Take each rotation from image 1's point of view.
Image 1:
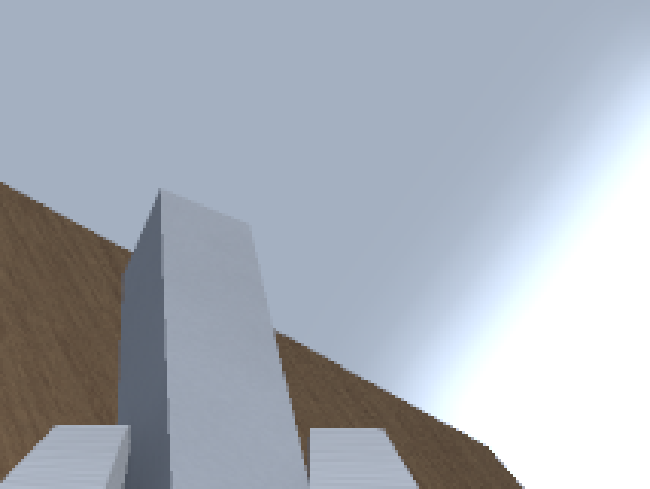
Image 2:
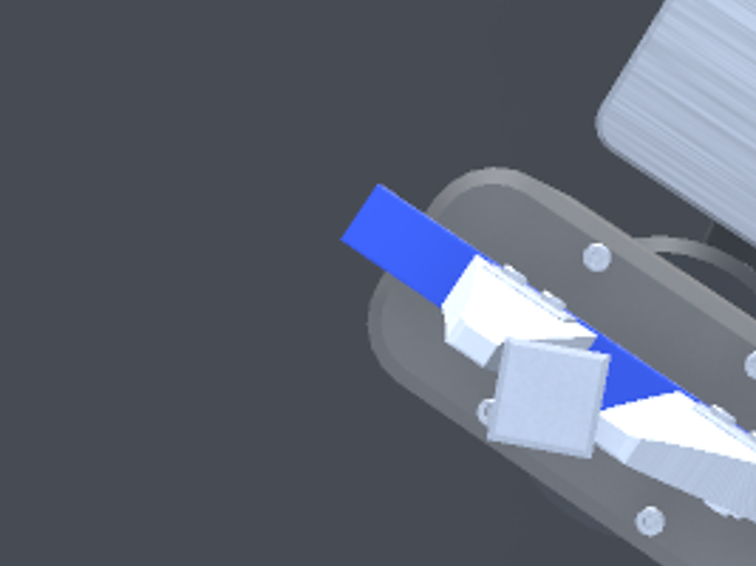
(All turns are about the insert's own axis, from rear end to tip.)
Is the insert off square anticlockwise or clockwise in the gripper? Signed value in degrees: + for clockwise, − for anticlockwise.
24
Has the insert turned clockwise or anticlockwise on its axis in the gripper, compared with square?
Clockwise
